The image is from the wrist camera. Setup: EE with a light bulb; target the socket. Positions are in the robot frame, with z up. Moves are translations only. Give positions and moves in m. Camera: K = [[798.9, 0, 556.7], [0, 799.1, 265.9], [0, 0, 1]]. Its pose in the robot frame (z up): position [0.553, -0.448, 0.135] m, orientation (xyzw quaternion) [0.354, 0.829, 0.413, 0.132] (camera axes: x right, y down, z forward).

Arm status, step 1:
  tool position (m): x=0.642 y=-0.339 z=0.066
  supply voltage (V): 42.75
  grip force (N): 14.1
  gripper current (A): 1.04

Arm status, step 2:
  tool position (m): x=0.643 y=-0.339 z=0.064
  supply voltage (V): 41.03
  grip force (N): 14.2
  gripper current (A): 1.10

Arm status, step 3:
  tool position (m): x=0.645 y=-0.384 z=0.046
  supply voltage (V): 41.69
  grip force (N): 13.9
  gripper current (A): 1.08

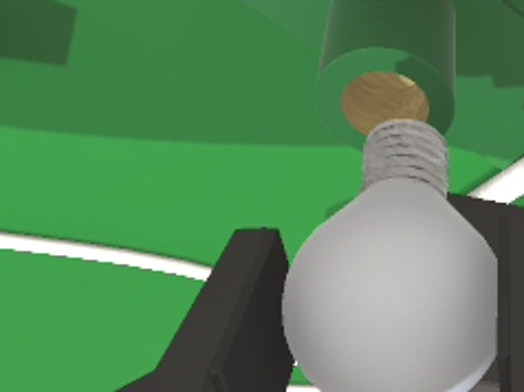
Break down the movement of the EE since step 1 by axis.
x=0.003 y=-0.045 z=-0.020
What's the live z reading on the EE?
0.046 m
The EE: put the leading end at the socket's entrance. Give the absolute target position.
x=0.647 y=-0.389 z=0.036
